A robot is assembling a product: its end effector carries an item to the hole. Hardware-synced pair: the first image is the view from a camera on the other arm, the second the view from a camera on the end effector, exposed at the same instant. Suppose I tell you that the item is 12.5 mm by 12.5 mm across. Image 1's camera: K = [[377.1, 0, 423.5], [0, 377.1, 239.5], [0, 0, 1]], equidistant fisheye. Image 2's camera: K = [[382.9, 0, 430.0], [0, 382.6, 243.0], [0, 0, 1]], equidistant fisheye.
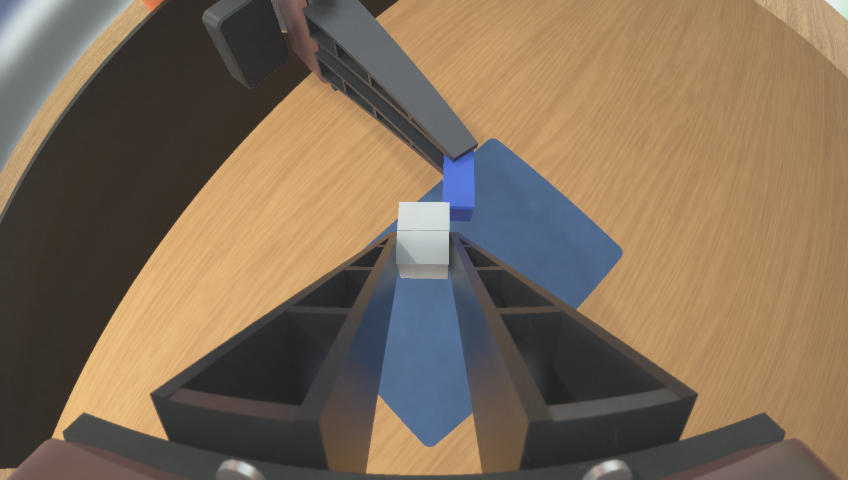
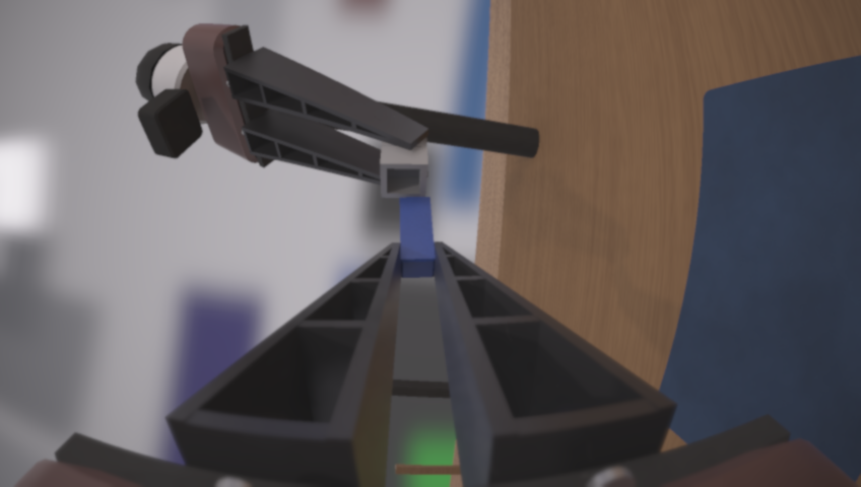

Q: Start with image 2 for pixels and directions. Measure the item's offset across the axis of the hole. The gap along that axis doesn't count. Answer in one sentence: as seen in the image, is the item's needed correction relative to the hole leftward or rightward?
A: Its needed correction is leftward.

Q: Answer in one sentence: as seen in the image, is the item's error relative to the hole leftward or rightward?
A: Its error is rightward.

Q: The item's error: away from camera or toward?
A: Away from the camera.

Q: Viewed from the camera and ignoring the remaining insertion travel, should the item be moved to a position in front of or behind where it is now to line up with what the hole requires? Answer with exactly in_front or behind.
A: in_front
